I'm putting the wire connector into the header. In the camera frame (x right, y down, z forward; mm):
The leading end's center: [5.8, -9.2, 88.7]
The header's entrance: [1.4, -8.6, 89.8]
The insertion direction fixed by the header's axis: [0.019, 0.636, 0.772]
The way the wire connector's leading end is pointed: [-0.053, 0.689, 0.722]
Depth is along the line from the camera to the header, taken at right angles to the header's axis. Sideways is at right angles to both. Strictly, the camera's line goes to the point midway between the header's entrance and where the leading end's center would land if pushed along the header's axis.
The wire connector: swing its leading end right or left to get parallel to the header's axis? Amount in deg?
Right, 4 degrees
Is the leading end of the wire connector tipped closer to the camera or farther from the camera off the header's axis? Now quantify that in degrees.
Closer, 4 degrees
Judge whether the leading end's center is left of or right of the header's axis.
Right
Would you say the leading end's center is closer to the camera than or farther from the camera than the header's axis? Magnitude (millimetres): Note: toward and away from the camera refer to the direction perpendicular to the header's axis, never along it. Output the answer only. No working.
0.0 mm
